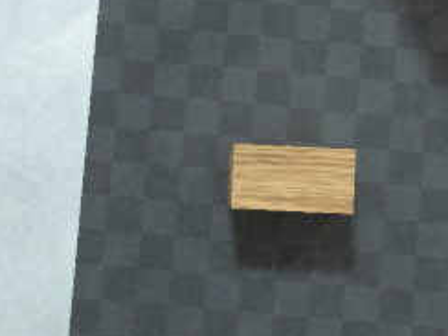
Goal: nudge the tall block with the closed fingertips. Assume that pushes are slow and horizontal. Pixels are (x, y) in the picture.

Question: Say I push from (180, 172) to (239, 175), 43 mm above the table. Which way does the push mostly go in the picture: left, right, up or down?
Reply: right

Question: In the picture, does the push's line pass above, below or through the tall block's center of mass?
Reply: Through it

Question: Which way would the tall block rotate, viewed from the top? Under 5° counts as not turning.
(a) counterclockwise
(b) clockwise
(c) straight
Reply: c
